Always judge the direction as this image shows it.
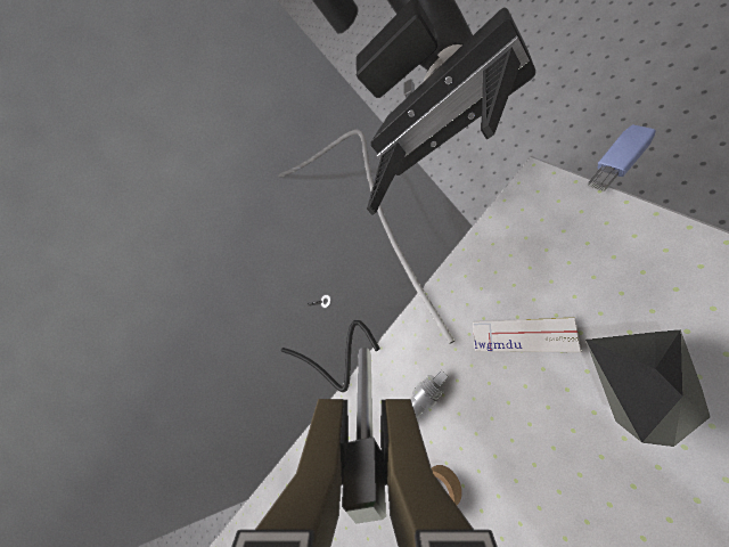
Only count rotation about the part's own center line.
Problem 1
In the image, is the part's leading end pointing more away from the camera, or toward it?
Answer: Away
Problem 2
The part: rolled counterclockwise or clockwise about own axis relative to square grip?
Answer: Counterclockwise
